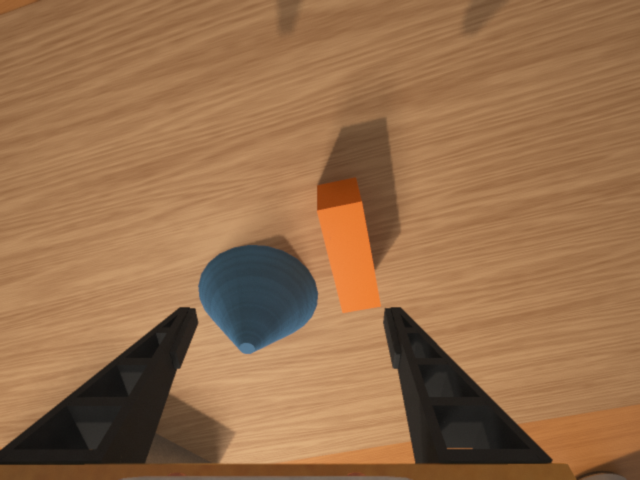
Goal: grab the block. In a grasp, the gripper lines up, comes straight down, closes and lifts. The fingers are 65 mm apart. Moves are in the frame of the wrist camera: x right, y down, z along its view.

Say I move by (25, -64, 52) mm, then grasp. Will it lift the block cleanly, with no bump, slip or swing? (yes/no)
no

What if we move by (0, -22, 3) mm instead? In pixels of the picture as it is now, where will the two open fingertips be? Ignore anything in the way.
(200, 250) and (382, 250)

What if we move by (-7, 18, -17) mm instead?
(154, 386) and (368, 386)

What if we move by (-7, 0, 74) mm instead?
(227, 288) and (347, 288)

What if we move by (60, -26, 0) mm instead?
(369, 240) and (555, 240)
